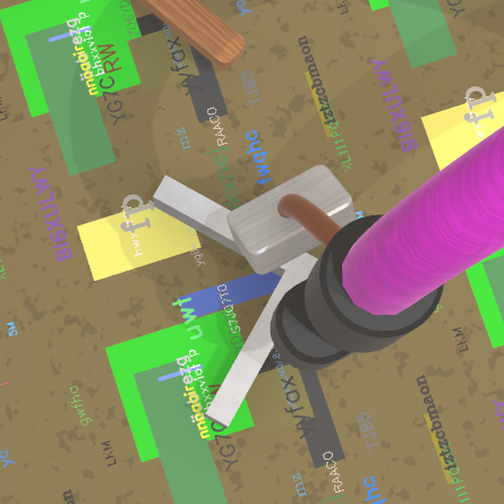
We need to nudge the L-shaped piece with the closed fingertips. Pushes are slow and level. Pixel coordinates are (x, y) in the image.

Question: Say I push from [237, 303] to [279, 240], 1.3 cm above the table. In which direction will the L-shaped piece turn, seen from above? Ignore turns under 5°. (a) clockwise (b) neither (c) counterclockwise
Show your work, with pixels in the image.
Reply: In the image, it goes mostly up.
The center of mass is at [245, 288].
The push's line passes through the center of mass.
Pushing up, through the center of mass, slides it with almost no turn.
Answer: b
